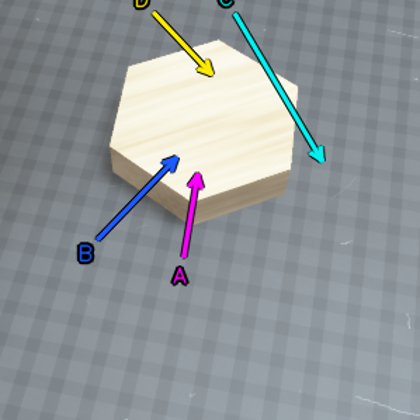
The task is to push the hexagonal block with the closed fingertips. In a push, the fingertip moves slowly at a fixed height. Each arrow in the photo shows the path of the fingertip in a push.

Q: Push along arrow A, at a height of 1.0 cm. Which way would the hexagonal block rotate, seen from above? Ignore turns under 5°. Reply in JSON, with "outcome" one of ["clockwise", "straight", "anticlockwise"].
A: {"outcome": "straight"}
